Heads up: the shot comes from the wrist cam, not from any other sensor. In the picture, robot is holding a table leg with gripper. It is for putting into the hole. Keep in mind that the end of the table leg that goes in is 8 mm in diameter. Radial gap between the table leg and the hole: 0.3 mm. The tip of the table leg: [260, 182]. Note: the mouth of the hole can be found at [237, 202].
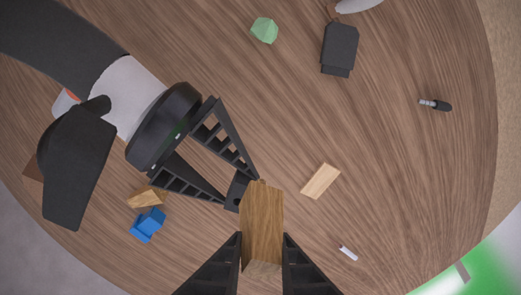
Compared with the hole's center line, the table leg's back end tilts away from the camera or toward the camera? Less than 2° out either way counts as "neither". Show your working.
If it were straight, the table leg would be seen about 36° from end-on
It's seen about 32° from end-on
Its back end leans 36 - 32 = 4° toward the camera, so its tip points away from the camera
Final answer: Toward

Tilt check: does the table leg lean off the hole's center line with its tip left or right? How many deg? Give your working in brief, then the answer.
Tip at [260, 182]
50 mm back along its center line: [261, 228]
If it were straight, that would be at [259, 233]
The difference has a component of 1.0 px right
At about 1.75 px/mm, that's 1.0 / 1.75 = 0.6 mm
Its back end leans asin(0.6 / 50) = 1° that way, so its tip points left
Final answer: Left, 1°

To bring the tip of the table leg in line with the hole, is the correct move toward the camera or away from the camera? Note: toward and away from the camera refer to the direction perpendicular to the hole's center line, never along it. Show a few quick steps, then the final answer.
Tip at [260, 182], hole at [237, 202]
Gap along the axis ≈ 0.4 mm
Pushed straight in, it lands at [261, 182]
Its miss has a component of 22.2 px toward the camera
Scale that way ≈ 0.97 px/mm
Offset = 22.2 / 0.97 = 22.9 mm
Final answer: Away

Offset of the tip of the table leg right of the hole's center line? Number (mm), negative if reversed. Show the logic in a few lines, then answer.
Tip at [260, 182], hole at [237, 202]
Gap along the axis ≈ 0.4 mm
Pushed straight in, it lands at [261, 182]
Its miss has a component of 21.0 px right
Scale that way ≈ 1.27 px/mm
Offset = 21.0 / 1.27 = 16.5 mm
Final answer: 16.5
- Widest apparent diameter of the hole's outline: 10 px
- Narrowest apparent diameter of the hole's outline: 8 px
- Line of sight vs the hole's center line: 42°
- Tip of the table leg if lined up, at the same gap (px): [237, 202]
